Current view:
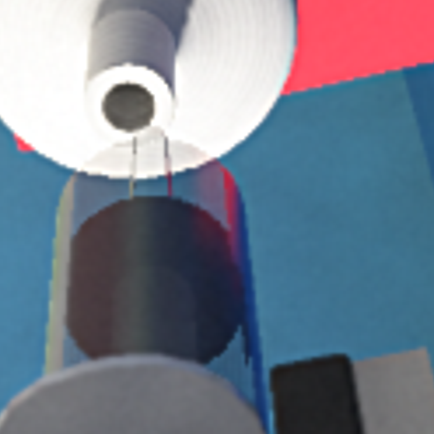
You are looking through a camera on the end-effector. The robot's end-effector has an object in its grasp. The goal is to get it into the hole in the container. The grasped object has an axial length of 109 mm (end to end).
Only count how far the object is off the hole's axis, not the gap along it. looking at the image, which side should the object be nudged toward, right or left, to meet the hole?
left
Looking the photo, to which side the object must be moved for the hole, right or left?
Left
